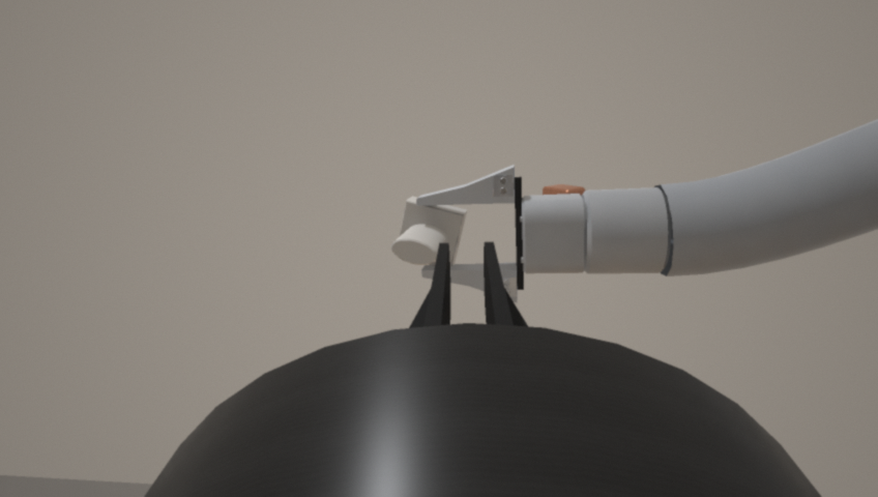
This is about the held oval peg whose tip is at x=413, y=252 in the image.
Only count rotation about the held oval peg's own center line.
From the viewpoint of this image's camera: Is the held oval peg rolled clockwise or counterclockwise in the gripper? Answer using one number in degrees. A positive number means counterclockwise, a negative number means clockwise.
-16
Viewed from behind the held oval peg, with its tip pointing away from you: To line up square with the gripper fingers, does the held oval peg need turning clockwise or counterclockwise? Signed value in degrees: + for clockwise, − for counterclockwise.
16
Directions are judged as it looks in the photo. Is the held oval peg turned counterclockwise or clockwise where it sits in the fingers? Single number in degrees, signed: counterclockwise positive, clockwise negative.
-16
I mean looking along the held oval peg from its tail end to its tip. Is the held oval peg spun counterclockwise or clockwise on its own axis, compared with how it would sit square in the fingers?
counterclockwise
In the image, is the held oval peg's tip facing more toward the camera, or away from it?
toward
